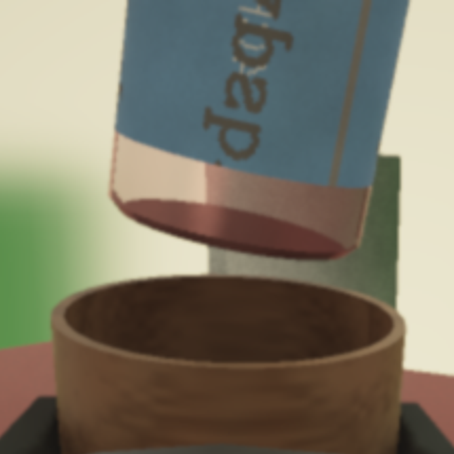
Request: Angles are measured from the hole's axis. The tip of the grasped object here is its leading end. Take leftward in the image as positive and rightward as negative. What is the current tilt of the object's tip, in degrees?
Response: 9°
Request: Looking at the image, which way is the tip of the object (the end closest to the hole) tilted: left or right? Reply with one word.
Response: left
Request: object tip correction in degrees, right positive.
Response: 9
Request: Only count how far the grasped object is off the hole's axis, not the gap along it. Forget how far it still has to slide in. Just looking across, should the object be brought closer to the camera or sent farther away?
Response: closer
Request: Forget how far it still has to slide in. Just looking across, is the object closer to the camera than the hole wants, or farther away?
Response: farther away
